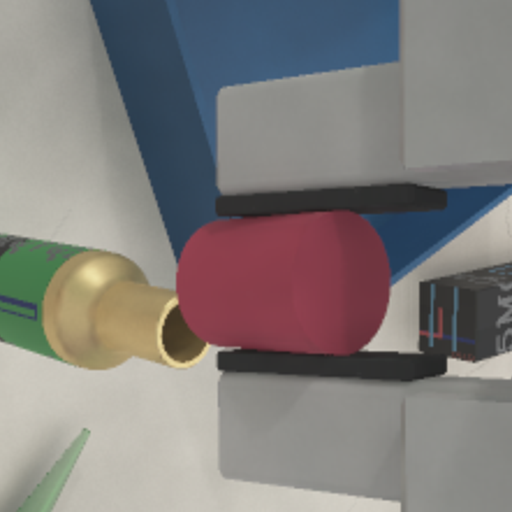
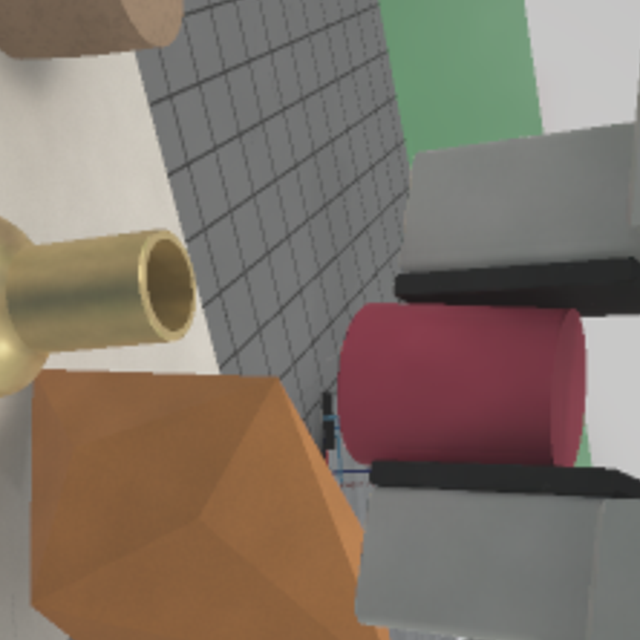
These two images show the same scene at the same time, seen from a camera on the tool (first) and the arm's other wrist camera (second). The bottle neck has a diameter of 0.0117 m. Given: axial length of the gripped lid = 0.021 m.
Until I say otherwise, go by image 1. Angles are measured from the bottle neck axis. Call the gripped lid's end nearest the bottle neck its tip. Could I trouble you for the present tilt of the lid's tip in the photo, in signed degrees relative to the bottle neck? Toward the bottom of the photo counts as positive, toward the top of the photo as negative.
+7°
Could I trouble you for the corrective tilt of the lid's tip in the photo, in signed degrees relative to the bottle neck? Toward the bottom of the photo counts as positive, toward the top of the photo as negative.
-7°
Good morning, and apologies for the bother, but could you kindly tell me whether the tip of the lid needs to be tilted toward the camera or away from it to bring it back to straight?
Toward
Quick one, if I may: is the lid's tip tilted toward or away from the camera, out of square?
Away
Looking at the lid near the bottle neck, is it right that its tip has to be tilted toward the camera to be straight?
Yes
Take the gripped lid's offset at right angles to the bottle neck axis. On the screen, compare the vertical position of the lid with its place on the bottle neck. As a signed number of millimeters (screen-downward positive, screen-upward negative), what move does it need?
+8 mm
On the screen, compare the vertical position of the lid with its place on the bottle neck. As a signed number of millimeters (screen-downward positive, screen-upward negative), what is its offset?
-8 mm
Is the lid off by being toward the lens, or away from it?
Toward the lens, 11 mm.
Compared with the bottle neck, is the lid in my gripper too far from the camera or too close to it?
It's too close to the camera.
